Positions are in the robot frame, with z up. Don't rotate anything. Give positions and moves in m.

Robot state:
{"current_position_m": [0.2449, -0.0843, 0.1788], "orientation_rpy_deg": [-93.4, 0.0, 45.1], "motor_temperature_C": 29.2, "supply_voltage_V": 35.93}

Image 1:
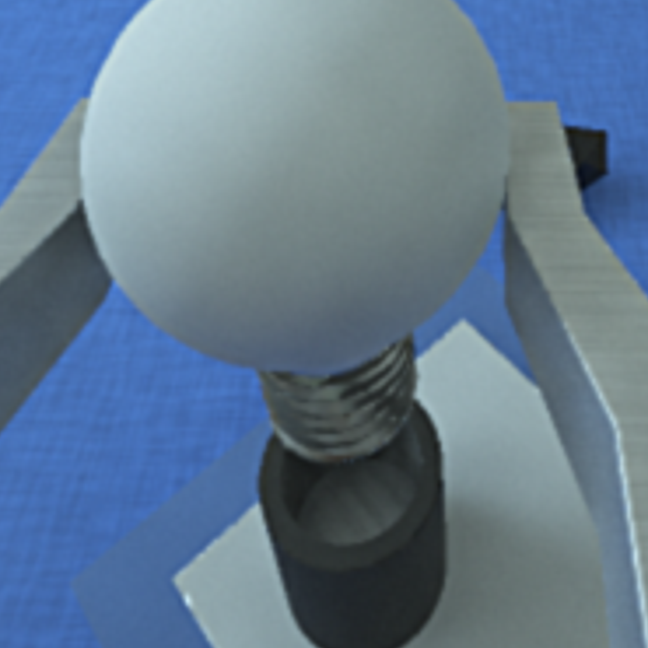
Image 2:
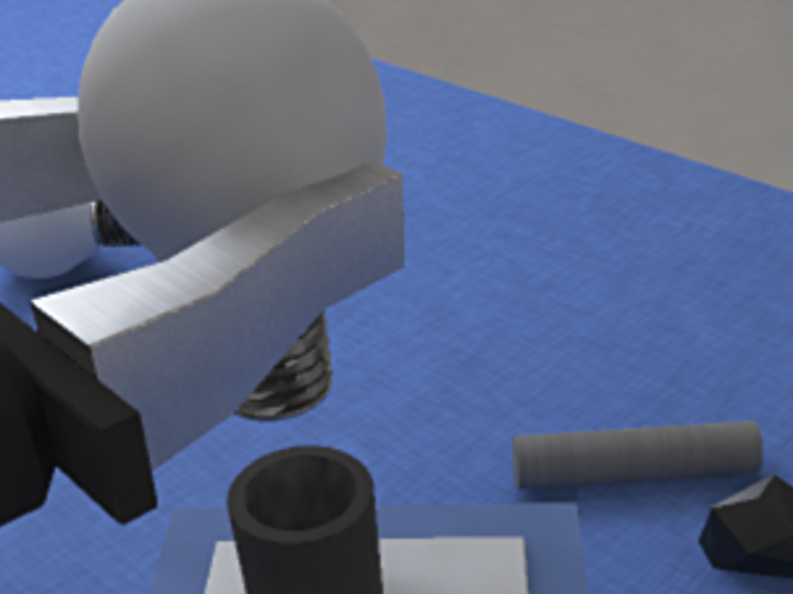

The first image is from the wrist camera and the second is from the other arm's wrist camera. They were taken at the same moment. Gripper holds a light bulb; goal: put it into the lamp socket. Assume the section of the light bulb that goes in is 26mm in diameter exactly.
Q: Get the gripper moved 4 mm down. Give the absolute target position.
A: [0.2449, -0.0843, 0.1748]
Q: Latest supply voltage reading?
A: 35.93 V
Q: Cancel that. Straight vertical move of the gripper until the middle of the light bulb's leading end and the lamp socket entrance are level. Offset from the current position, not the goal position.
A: [0.0000, 0.0000, -0.0336]
